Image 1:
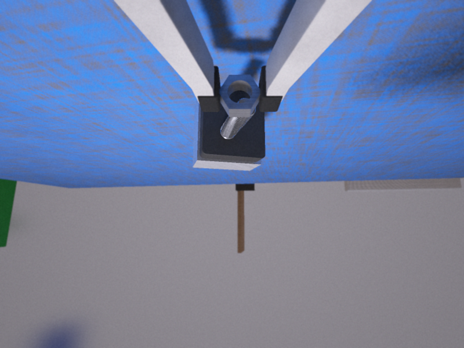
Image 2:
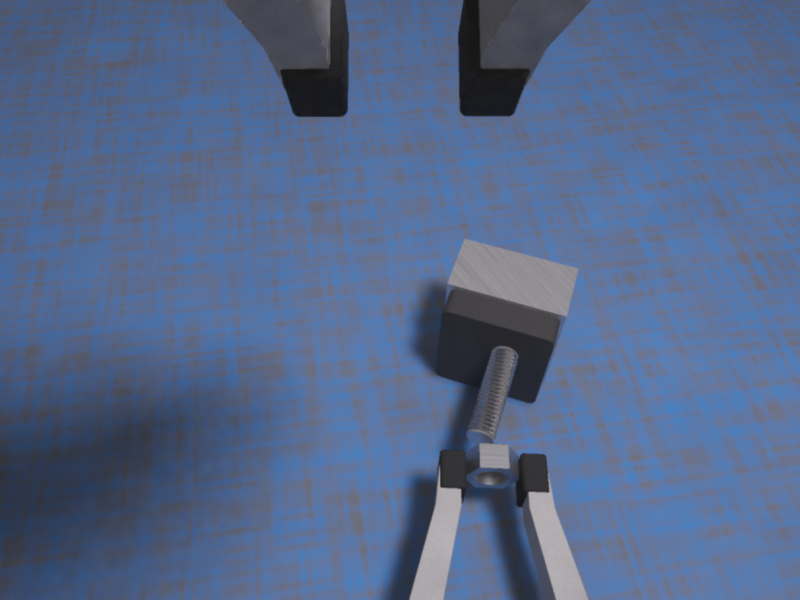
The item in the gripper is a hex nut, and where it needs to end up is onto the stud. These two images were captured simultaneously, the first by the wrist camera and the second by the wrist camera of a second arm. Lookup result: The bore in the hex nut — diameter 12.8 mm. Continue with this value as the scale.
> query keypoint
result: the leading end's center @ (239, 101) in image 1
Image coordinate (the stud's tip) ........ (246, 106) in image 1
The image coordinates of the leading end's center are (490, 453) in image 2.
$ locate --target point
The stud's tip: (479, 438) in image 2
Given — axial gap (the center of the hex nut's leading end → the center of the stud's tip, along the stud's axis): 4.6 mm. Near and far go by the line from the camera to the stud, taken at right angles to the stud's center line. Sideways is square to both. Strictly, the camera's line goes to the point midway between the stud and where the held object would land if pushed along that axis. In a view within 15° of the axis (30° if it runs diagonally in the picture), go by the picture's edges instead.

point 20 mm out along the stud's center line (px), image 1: (259, 89)
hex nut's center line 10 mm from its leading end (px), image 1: (239, 91)
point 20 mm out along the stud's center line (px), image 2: (466, 483)
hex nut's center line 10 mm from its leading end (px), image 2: (491, 477)
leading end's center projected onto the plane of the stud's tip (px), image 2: (493, 444)
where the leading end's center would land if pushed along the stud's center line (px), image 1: (237, 104)
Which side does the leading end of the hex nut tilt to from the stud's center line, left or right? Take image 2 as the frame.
left
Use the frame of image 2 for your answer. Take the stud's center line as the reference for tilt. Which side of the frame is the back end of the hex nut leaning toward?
Right
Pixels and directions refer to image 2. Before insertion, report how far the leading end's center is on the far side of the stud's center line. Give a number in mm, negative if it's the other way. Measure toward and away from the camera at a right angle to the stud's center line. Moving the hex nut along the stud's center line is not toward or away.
0.6
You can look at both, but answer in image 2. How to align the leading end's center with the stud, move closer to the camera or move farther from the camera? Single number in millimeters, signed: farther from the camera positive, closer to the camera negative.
-0.6
